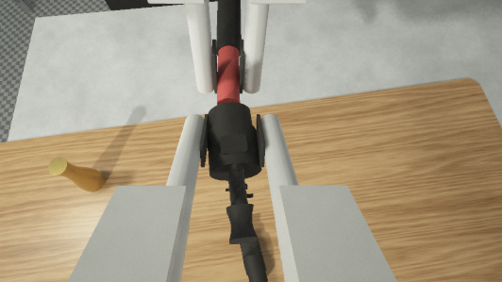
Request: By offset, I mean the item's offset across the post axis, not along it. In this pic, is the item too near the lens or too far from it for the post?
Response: Too near
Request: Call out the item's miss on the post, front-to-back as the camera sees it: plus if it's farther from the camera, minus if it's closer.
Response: -6.3 mm
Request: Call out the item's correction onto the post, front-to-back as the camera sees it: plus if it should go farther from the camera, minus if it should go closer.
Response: +6.3 mm
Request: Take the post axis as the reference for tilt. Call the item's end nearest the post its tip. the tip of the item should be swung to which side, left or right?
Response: right
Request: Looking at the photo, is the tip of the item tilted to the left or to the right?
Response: To the left.
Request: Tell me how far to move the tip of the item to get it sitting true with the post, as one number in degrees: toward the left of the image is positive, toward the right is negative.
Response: -6°
